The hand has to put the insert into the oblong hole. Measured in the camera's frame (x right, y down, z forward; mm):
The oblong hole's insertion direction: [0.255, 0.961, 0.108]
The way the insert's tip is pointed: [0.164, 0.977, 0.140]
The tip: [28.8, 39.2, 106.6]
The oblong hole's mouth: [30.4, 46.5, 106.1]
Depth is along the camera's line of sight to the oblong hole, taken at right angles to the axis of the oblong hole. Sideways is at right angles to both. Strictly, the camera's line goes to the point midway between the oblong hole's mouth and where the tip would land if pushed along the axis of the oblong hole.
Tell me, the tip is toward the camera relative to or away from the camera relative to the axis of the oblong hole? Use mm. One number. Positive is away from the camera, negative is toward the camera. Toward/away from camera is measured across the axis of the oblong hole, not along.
1.3
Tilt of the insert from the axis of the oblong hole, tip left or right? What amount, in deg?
left, 6 degrees
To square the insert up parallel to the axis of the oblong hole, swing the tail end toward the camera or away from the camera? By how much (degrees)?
away, 1 degree
